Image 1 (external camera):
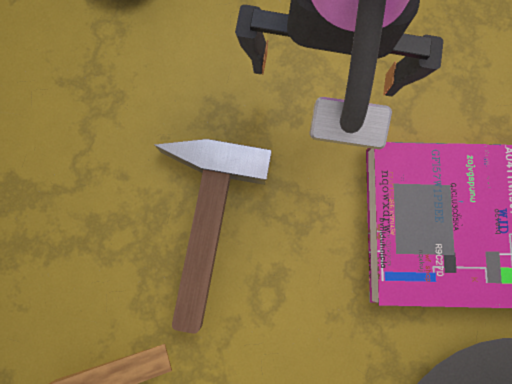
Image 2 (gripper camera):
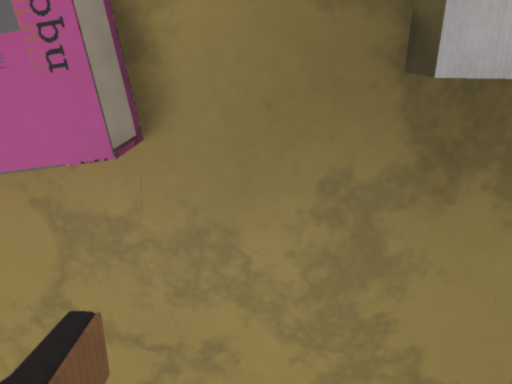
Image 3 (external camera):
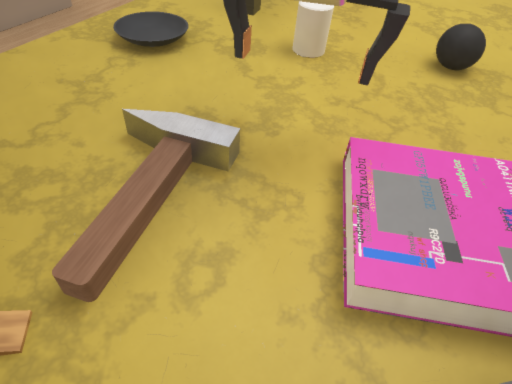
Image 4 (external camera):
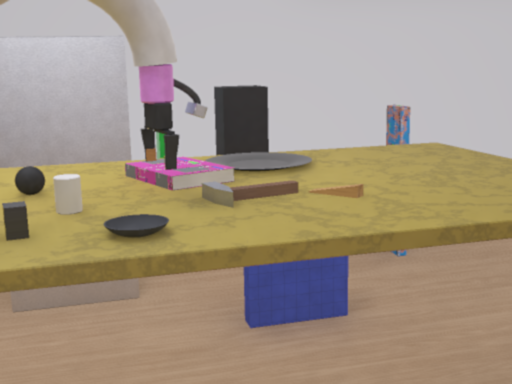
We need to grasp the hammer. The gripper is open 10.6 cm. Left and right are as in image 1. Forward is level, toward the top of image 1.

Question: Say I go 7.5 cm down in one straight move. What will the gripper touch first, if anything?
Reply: The table
